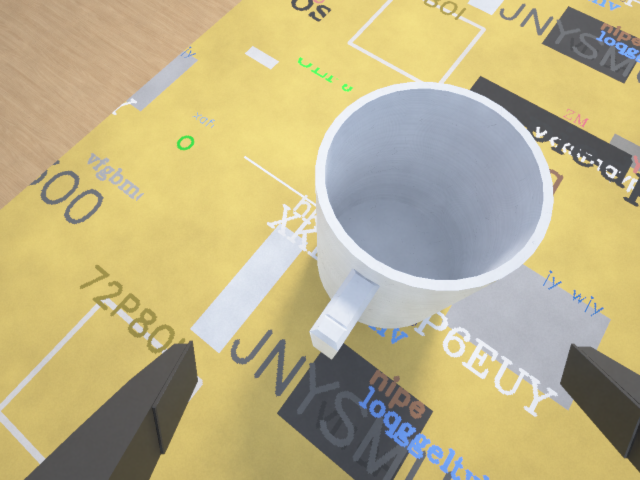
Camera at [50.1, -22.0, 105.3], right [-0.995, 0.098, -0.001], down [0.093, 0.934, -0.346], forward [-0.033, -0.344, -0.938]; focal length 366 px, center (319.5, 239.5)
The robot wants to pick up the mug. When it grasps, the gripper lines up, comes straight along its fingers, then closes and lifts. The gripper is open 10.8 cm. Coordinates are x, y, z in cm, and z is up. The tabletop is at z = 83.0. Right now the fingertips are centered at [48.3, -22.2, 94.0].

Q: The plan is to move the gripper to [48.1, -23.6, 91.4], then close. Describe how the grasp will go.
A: It's held firmly, and lifts cleanly.

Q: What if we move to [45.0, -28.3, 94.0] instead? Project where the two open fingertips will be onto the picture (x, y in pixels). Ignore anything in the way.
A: [293, 170] and [599, 172]

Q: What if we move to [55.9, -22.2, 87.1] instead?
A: [77, 383] and [310, 385]

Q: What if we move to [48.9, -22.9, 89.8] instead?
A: [214, 347] and [478, 349]

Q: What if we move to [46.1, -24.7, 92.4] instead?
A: [272, 284] and [571, 286]

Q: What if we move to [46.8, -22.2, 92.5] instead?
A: [255, 357] and [579, 360]

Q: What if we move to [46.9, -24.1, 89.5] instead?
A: [261, 313] and [513, 315]
